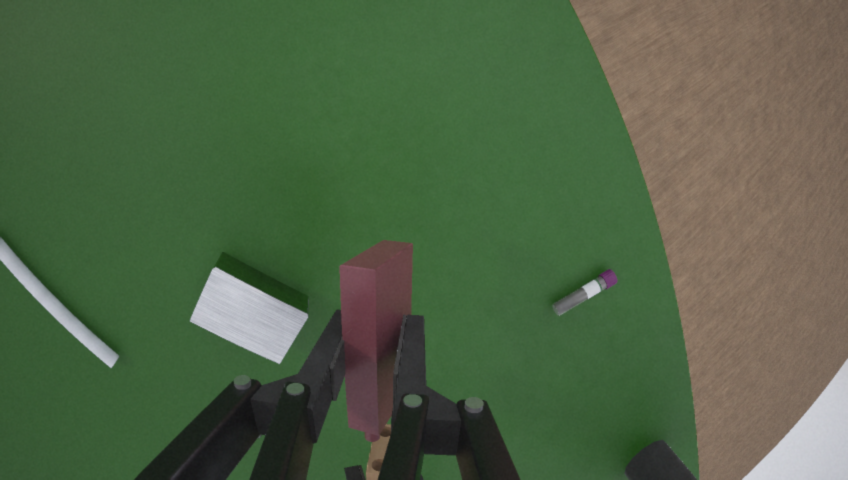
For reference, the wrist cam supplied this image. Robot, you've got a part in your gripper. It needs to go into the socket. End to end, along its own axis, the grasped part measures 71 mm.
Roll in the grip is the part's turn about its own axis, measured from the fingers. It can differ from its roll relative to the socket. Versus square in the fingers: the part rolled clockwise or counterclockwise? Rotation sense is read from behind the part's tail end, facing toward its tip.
Clockwise
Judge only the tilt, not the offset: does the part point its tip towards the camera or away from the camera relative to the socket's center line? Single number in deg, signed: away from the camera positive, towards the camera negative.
-8
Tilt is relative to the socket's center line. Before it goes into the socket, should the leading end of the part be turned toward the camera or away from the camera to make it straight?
away
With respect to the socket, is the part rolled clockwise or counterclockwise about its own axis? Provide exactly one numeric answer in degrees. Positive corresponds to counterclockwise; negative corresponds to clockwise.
-14
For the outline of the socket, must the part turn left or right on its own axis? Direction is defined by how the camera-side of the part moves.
Right
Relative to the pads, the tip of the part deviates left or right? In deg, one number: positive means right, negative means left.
1
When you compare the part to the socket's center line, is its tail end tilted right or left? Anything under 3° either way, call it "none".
none
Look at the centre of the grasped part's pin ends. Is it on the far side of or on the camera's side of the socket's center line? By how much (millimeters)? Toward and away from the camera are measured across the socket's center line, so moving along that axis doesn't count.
Far side, 2.0 mm
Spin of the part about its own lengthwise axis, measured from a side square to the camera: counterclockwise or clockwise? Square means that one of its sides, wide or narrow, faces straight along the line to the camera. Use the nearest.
Clockwise
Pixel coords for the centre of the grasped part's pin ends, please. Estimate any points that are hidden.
[381, 423]
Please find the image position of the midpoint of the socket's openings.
[382, 447]
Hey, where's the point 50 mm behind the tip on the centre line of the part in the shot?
[379, 310]
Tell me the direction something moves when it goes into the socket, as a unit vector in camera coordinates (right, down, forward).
[-0.04, 0.93, 0.37]
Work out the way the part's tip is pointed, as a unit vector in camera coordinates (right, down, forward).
[-0.03, 0.97, 0.25]
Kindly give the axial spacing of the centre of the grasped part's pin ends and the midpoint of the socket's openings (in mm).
13.0 mm
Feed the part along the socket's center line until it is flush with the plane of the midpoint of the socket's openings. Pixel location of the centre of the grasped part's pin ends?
[382, 444]
